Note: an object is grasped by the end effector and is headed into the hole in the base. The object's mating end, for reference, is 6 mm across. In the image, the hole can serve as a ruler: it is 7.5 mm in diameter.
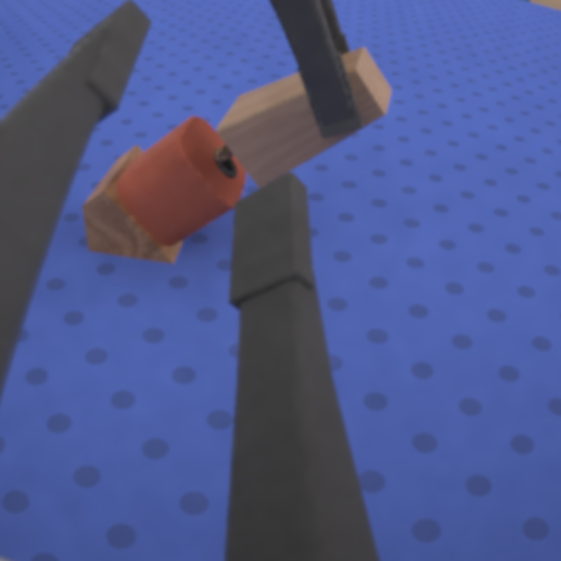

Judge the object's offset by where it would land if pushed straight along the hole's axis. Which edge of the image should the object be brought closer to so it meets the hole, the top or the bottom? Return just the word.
bottom

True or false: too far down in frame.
False

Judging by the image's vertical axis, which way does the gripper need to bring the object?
Down

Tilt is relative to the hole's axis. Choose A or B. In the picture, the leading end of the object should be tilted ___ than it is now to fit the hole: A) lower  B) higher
A

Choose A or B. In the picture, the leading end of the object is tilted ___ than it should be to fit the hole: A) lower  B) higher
B

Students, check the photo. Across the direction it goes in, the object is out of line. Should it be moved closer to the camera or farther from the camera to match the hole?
Farther

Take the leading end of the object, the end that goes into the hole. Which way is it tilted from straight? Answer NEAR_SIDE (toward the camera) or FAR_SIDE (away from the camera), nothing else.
FAR_SIDE

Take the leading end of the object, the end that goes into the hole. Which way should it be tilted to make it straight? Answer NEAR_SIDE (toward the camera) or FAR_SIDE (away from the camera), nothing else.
NEAR_SIDE

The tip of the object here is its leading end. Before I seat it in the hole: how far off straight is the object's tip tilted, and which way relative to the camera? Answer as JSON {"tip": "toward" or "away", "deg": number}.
{"tip": "away", "deg": 10}
